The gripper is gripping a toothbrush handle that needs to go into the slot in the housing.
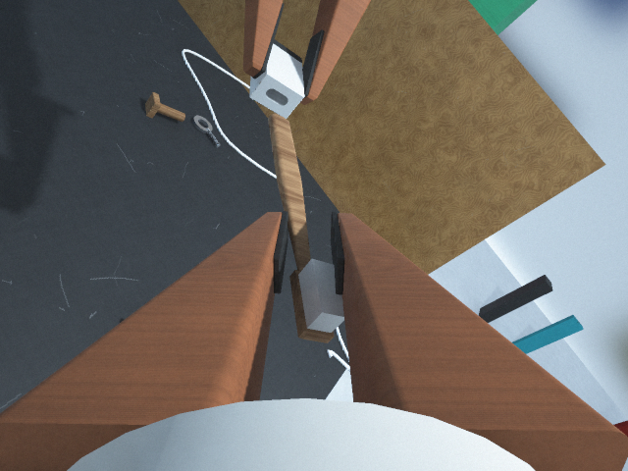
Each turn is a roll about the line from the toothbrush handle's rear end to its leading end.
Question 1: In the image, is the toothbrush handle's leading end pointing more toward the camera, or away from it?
away
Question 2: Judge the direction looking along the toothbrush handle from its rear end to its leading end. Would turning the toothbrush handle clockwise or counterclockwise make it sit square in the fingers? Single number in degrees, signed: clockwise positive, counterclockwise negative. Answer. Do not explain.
-30
